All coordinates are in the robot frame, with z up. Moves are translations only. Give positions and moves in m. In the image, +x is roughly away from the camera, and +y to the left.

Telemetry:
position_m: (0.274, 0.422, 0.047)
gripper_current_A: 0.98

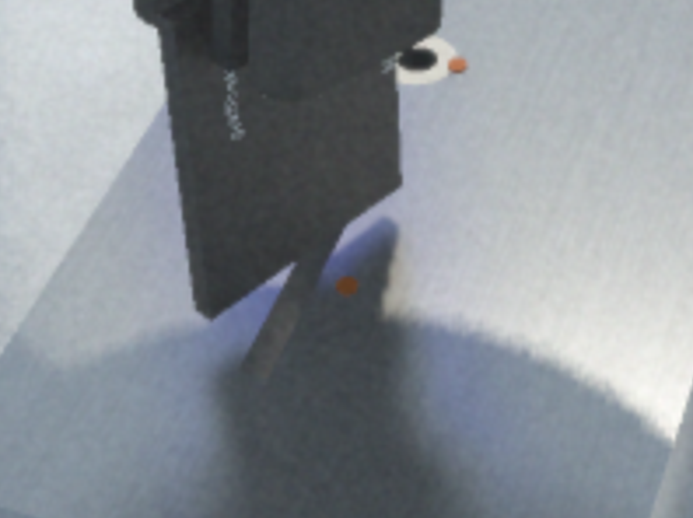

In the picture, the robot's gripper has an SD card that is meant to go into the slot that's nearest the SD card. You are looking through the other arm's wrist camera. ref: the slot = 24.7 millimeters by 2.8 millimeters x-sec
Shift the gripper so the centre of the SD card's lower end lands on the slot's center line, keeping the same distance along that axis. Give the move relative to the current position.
(0.000, 0.000, 0.000)
